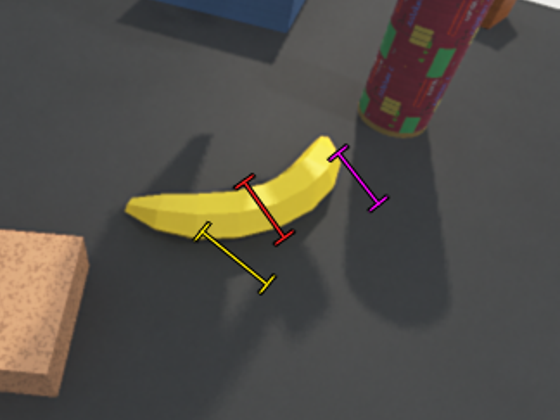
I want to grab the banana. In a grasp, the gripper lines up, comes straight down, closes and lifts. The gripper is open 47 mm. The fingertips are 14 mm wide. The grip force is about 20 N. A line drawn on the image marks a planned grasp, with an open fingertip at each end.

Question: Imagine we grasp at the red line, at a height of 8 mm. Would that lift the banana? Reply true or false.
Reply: true
